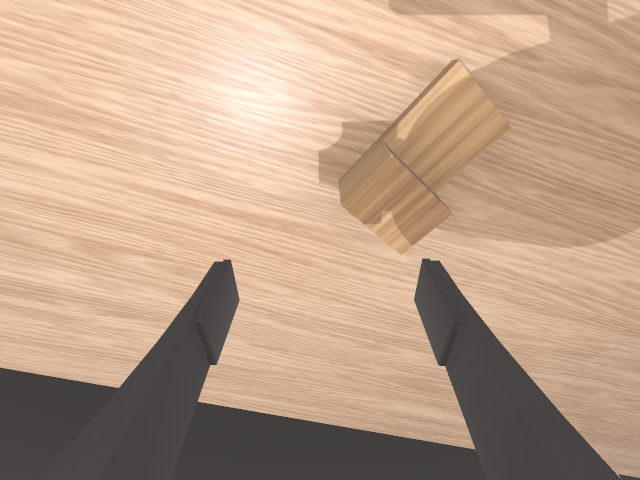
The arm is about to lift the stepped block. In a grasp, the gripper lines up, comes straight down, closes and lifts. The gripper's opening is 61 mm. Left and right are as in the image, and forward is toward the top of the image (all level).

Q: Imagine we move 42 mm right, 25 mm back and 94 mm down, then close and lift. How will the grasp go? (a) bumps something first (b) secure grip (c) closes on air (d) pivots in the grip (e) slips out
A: e

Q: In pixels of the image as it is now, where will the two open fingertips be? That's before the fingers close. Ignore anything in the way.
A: (342, 217) and (436, 217)

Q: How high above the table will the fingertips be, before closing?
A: 19 mm

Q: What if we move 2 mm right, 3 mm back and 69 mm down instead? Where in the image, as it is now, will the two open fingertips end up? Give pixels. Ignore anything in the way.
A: (272, 203) and (384, 202)

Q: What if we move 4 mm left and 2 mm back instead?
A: (224, 285) and (403, 284)

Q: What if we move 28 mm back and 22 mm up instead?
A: (231, 391) and (420, 392)

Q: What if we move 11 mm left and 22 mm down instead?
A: (223, 245) and (375, 244)
